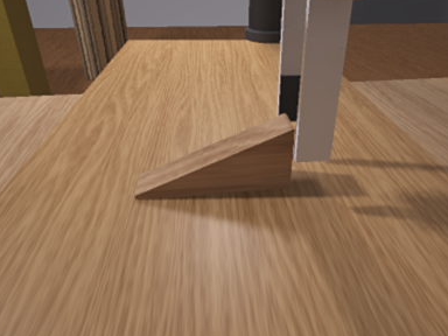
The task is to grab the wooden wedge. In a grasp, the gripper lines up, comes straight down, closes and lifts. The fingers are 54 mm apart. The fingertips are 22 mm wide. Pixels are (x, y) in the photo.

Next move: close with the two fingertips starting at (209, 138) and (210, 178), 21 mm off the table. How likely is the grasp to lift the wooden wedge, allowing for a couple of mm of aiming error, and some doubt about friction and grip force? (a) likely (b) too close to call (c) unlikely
a
